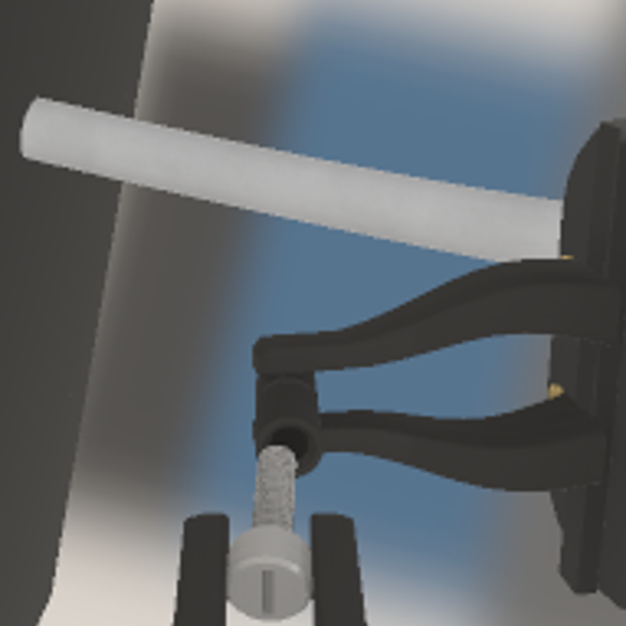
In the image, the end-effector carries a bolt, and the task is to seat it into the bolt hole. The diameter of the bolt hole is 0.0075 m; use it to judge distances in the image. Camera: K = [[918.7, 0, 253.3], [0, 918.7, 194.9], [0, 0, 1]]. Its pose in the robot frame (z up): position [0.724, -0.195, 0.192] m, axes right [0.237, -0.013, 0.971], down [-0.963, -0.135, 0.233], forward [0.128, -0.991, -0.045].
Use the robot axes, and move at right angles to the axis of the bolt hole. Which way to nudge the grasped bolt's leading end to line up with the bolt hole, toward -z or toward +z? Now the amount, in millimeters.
+z, 5.6 mm
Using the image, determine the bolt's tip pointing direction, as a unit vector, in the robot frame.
[0.53, -0.85, -0.07]
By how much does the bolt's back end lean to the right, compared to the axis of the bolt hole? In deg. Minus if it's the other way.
-4
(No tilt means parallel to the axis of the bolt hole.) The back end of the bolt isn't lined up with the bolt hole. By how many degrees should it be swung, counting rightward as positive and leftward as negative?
+4°
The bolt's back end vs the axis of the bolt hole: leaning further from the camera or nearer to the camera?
further
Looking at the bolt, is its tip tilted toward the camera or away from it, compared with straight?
toward
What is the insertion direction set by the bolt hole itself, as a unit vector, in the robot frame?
[0.37, -0.93, -0.09]
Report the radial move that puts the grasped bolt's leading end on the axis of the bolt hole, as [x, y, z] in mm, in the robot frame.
[-11.7, -5.2, 5.6]
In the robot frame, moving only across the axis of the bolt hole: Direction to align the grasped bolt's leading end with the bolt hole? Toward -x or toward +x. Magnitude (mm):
-x, 11.7 mm
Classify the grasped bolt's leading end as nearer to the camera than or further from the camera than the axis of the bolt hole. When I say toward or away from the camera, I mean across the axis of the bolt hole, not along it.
nearer
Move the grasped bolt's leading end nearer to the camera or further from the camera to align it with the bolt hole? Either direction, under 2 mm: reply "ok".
further
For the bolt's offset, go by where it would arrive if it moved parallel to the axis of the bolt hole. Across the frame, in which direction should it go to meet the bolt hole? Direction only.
right
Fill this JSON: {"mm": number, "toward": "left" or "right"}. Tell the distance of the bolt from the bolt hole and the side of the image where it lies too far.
{"mm": 2.1, "toward": "left"}
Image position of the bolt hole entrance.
[289, 448]
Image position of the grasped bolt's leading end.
[277, 460]
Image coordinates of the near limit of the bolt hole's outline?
[288, 430]
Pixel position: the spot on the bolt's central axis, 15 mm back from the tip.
[272, 531]
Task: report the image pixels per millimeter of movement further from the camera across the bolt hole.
4.8
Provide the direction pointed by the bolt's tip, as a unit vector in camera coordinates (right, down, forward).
[0.07, -0.41, 0.91]
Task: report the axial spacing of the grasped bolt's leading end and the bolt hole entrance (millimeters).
27.3 mm
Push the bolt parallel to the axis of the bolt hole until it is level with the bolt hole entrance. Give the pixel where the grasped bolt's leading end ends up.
[275, 381]
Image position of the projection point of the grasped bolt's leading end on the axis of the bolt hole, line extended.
[293, 537]
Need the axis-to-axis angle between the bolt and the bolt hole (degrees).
10 deg
